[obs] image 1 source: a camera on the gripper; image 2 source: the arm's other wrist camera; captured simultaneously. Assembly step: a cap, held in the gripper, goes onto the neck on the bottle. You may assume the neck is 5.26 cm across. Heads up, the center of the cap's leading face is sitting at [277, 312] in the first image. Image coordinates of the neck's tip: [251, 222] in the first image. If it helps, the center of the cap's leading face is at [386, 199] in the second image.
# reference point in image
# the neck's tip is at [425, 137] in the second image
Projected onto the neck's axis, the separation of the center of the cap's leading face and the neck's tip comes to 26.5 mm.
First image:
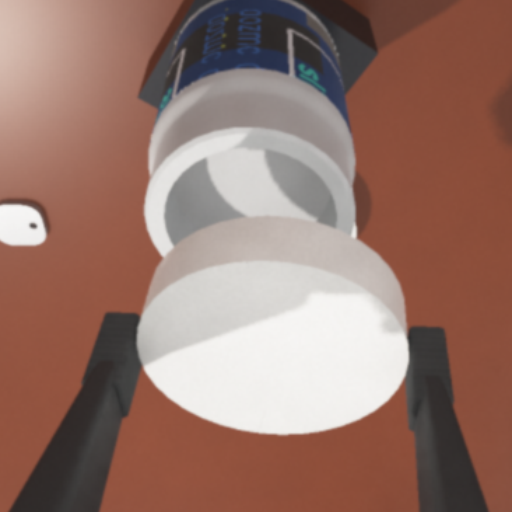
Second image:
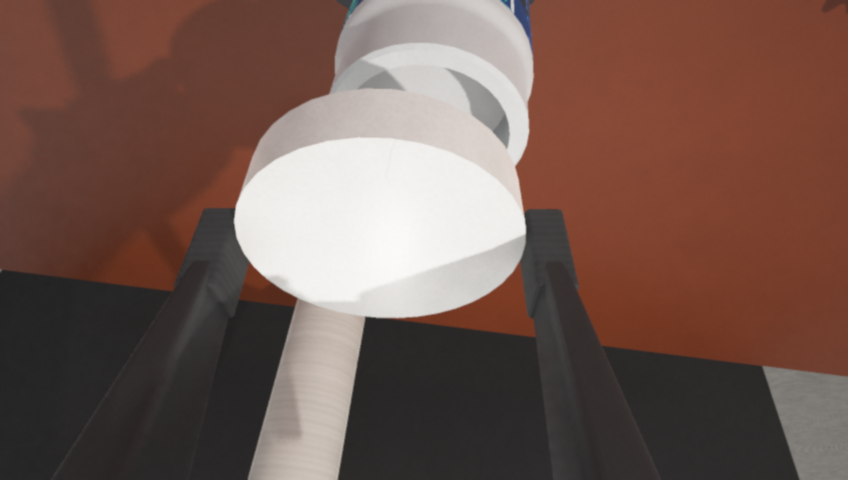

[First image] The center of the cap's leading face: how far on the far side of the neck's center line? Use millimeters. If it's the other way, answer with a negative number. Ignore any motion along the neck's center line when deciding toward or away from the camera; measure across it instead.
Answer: 5

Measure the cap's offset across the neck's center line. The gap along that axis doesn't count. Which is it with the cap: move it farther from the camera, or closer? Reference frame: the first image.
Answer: Move it closer to the camera, 5 mm.

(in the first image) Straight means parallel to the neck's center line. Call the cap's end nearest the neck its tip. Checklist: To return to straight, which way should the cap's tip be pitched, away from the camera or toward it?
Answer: The tip should be pitched 2° away from the camera.

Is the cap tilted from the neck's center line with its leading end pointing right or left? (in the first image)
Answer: right

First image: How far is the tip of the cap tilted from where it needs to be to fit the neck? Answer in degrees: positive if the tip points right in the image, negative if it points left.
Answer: +5°

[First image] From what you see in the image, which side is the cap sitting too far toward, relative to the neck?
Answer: The right

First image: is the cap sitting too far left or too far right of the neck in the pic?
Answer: too far right

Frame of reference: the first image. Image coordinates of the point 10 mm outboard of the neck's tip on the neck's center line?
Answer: [250, 247]

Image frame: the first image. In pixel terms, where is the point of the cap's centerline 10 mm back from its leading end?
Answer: [273, 347]

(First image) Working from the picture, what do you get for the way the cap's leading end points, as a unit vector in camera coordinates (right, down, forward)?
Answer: [0.04, -0.69, 0.72]

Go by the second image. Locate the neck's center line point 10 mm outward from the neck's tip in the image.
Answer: [422, 164]

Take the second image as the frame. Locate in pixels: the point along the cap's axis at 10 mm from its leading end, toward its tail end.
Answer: [383, 235]

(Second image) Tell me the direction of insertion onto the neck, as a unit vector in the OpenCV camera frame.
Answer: [0.09, -0.80, 0.59]

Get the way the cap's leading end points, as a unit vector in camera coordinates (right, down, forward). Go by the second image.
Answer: [0.00, -0.78, 0.63]

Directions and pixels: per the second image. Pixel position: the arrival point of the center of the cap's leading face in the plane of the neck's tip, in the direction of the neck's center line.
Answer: [400, 119]

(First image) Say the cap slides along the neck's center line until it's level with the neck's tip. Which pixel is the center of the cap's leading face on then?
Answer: [276, 238]
